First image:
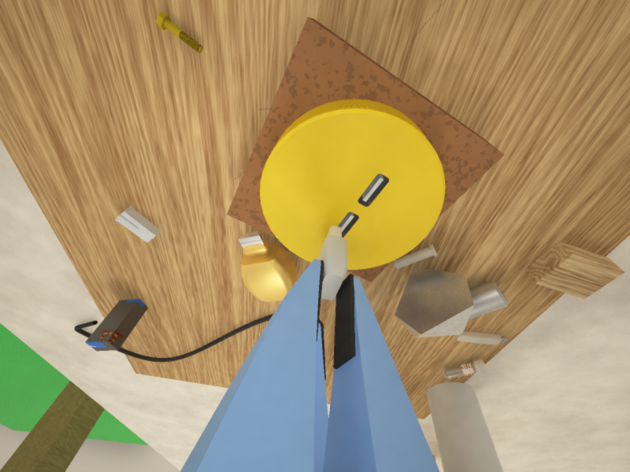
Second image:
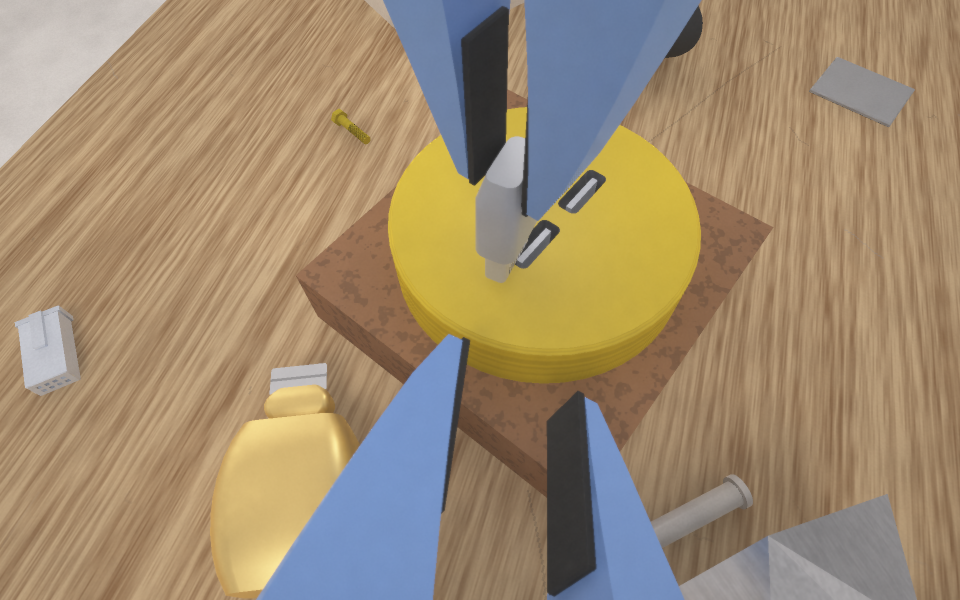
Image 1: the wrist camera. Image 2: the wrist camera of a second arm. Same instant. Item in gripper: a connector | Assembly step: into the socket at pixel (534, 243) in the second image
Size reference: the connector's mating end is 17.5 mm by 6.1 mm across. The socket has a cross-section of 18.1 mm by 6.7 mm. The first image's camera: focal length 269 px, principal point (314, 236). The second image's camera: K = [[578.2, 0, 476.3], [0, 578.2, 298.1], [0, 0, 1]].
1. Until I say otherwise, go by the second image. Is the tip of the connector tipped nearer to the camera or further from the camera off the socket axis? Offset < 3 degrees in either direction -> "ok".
ok

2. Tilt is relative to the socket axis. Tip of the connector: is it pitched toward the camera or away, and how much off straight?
Toward, 2°

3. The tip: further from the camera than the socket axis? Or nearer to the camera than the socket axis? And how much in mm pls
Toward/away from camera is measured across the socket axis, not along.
Nearer, 6.8 mm

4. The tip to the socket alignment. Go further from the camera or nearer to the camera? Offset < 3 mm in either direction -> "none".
Further

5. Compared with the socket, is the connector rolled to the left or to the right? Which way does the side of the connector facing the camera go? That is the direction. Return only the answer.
Right

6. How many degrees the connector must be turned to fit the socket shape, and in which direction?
13° clockwise

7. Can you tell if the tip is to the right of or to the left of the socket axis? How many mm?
Left, 7.3 mm

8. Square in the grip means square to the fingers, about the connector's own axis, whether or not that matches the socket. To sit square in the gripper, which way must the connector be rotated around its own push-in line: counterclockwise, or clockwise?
It must be rotated clockwise, by 13 degrees.
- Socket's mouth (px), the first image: (345, 226)
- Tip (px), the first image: (331, 238)
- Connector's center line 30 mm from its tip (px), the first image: (330, 278)
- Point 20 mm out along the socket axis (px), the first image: (345, 250)
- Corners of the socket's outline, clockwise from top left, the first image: (349, 210), (360, 216), (341, 240), (331, 234)
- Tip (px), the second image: (506, 256)
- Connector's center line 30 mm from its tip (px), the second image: (512, 179)
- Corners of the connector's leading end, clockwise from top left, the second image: (509, 230), (529, 237), (503, 285), (482, 276)
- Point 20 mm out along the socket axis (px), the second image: (539, 197)
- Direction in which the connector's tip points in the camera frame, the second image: [0.00, 0.53, 0.85]
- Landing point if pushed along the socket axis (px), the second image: (506, 261)
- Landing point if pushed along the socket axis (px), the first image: (331, 236)

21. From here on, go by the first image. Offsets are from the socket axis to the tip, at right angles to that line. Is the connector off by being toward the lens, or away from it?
Away from the lens, 7.1 mm.
